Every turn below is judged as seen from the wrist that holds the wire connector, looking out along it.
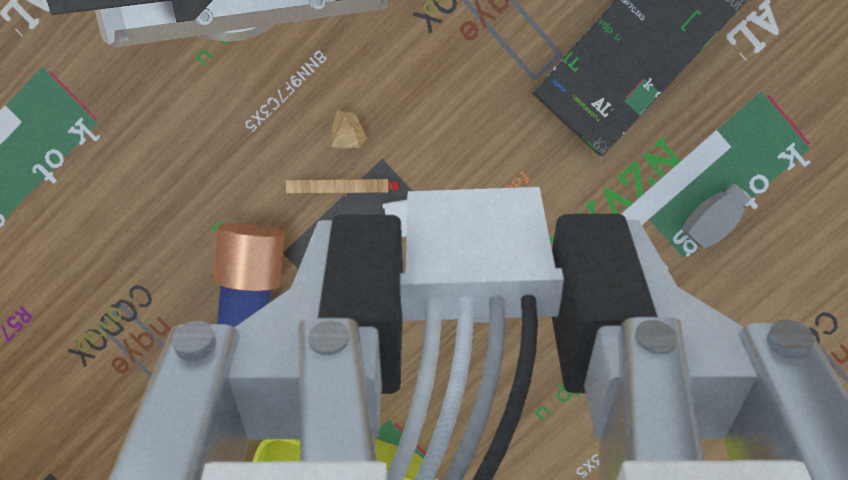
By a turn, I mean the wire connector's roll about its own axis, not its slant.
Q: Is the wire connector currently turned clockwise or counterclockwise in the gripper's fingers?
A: counterclockwise
